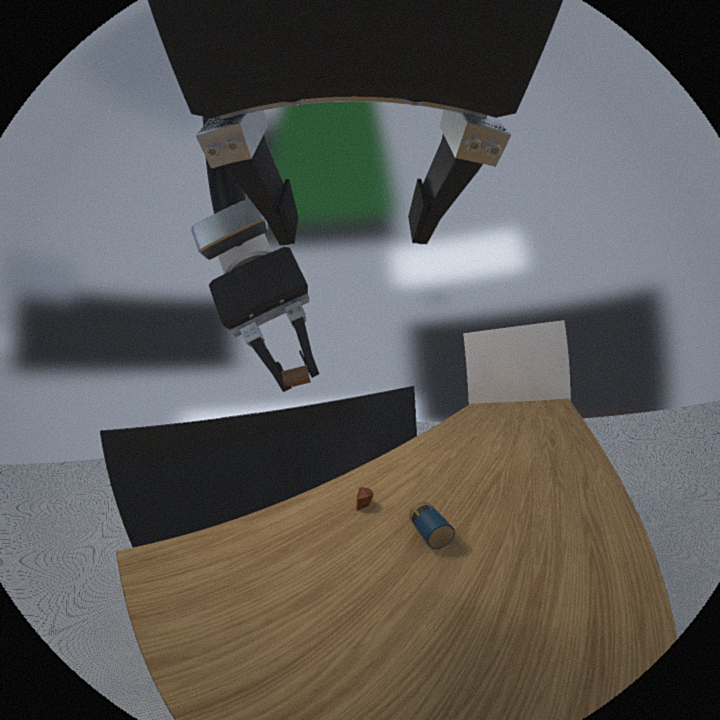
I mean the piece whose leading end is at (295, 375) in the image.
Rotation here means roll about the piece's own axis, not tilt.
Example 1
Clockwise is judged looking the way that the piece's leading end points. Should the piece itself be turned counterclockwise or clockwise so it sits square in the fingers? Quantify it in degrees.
Clockwise, 12°
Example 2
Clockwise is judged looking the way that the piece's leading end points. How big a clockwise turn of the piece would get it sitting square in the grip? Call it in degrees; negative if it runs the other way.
12
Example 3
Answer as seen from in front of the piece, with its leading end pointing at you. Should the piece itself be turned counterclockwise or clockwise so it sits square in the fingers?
Counterclockwise
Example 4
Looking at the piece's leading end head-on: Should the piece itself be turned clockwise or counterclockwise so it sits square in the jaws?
Counterclockwise
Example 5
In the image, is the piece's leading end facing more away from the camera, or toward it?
Toward
